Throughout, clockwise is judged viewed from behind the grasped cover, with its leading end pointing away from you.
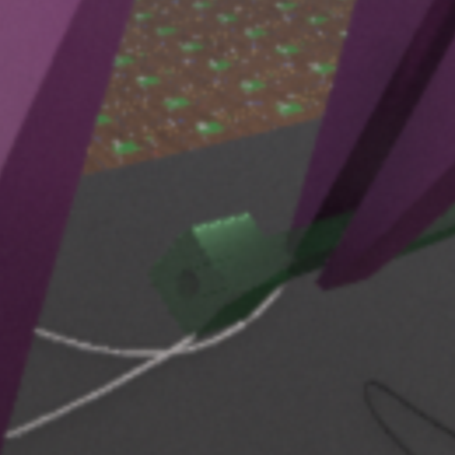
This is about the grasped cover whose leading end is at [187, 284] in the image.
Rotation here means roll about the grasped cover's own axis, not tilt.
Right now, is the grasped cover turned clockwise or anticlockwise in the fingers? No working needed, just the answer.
anticlockwise
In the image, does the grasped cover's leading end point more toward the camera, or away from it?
toward
